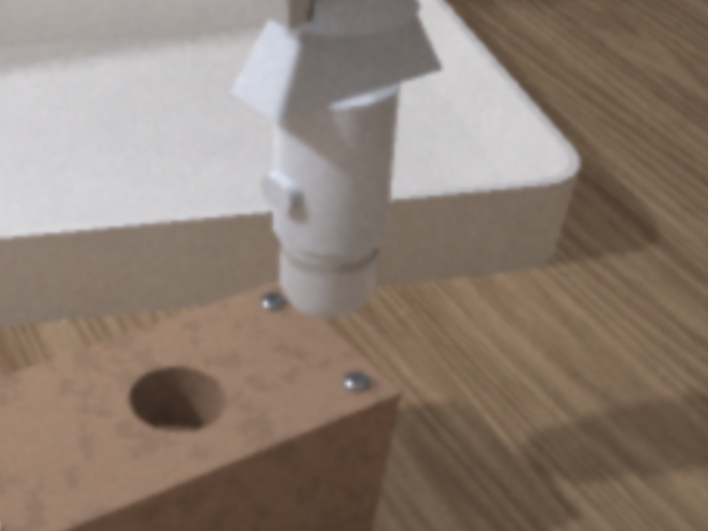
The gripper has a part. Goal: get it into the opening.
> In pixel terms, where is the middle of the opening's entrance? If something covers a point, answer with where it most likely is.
(177, 398)
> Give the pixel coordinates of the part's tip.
(326, 296)
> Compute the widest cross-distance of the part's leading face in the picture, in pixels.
76 px
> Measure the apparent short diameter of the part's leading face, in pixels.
42 px
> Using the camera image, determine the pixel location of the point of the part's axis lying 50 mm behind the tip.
(341, 12)
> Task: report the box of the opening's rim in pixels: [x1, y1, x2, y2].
[129, 366, 226, 432]
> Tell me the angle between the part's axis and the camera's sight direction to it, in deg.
56.2°
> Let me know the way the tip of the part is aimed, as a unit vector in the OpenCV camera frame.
[0.05, 0.78, 0.62]
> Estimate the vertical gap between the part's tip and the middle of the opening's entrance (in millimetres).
10.5 mm
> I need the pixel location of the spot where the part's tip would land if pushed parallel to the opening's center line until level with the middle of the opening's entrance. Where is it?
(319, 343)
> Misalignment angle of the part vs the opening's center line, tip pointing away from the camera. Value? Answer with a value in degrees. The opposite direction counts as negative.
-3.2
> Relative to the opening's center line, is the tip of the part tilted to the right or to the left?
Right
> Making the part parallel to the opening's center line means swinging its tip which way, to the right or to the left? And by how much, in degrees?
Left, 4.1°
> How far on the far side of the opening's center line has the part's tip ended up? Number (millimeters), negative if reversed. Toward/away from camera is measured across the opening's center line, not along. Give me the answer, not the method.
18.1
